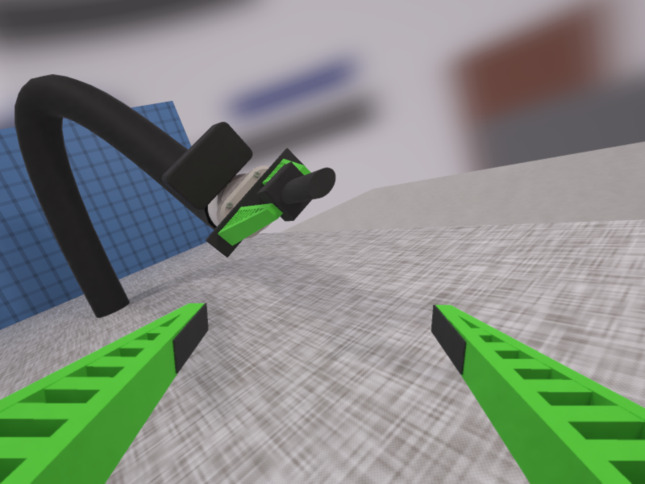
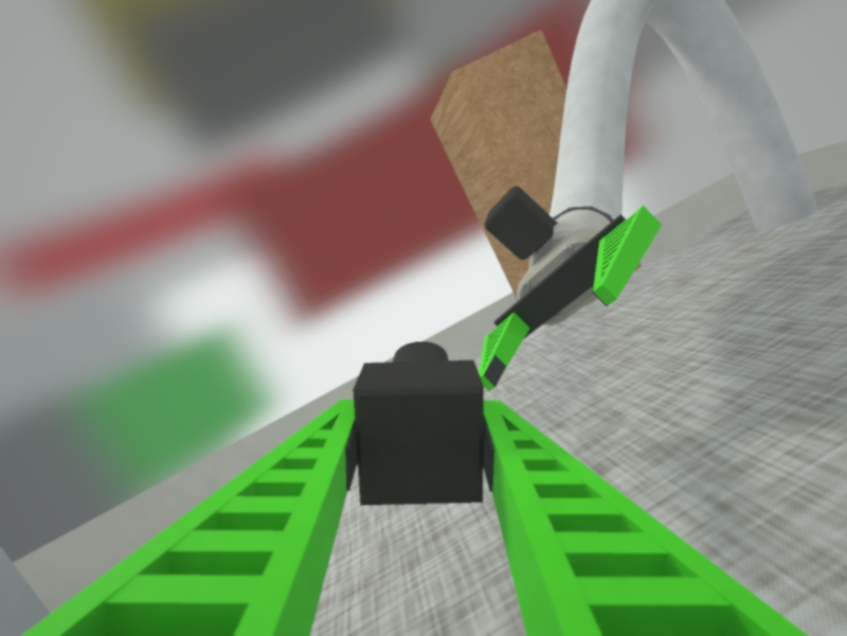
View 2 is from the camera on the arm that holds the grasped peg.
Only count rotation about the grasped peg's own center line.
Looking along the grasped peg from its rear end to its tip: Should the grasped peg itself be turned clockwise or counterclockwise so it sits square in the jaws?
Clockwise
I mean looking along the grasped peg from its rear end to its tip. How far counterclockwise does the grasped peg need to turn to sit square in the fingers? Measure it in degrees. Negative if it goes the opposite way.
-2
